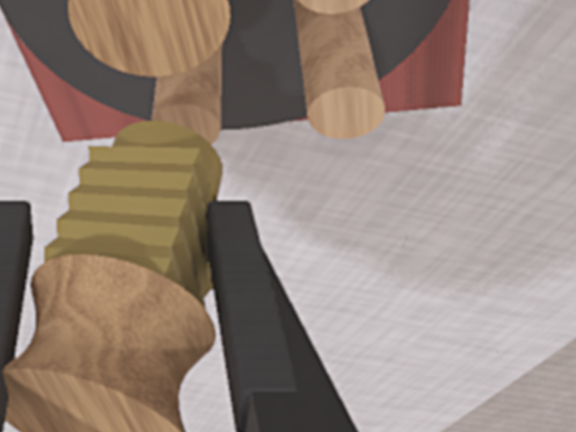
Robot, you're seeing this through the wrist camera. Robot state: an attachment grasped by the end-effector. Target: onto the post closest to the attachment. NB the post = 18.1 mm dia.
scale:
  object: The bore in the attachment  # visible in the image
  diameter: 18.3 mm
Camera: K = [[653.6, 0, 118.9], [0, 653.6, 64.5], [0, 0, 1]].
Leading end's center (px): (166, 161)
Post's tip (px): (185, 128)
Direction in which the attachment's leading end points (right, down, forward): [0.28, -0.63, 0.73]
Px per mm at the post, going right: 3.8
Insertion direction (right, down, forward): [0.13, -0.65, 0.75]
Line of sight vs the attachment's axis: 50 degrees
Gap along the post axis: 21.6 mm
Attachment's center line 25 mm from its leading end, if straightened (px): (157, 257)
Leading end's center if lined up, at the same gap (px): (180, 194)
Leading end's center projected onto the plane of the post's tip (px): (173, 95)
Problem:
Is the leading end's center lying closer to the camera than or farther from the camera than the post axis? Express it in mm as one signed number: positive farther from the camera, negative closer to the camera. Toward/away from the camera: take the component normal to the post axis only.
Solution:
-11.7
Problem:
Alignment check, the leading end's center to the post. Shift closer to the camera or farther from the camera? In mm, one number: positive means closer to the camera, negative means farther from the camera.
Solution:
-11.7
